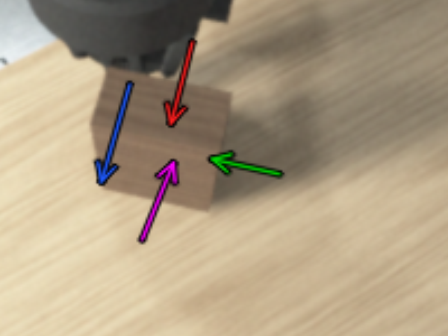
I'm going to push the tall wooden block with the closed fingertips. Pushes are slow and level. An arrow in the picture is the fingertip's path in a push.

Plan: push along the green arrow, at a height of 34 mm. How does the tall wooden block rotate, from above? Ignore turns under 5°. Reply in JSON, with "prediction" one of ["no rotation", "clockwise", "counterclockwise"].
{"prediction": "no rotation"}
